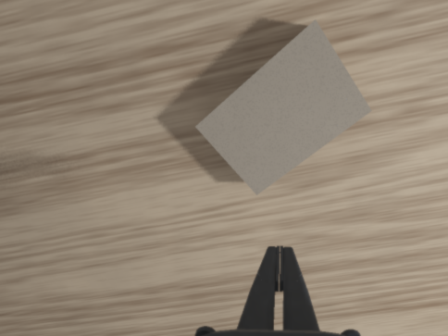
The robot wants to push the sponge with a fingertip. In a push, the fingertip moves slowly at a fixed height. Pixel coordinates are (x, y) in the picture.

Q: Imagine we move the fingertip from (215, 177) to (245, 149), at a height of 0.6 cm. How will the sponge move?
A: It slides along with almost no turn.
